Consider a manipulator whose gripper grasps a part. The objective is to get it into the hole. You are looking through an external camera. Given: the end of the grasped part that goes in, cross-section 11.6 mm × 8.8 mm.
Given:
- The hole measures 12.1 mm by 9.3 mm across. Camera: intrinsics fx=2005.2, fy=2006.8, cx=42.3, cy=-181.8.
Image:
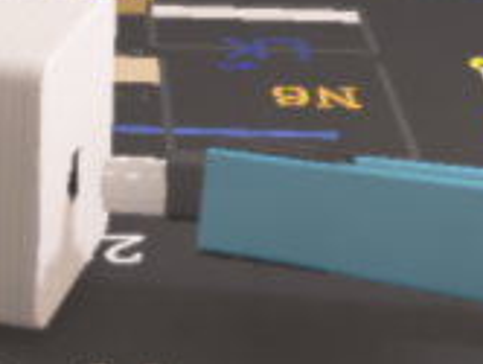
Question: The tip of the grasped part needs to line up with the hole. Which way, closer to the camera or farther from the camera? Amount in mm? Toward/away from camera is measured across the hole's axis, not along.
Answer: Can't tell exactly from this view: probably between 6.0 mm closer and 6.0 mm farther. A closer look or another angle would help.

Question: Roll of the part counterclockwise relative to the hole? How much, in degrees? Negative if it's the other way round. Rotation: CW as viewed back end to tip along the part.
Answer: -19

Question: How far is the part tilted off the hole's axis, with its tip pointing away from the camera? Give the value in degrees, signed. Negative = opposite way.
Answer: +1

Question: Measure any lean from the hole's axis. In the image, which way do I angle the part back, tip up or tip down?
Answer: Tip up

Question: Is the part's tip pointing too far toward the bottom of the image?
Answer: Yes

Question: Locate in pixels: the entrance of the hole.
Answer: x=74, y=175

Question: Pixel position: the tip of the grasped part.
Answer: x=105, y=183

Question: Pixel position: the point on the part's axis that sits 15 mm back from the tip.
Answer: x=169, y=187

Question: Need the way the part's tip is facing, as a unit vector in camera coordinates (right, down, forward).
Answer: [-0.96, -0.01, 0.28]

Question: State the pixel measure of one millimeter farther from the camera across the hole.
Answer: 1.1

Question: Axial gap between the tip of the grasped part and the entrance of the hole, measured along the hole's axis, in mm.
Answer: 7.3 mm

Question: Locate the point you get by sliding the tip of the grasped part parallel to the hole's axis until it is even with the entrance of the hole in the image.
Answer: x=74, y=179
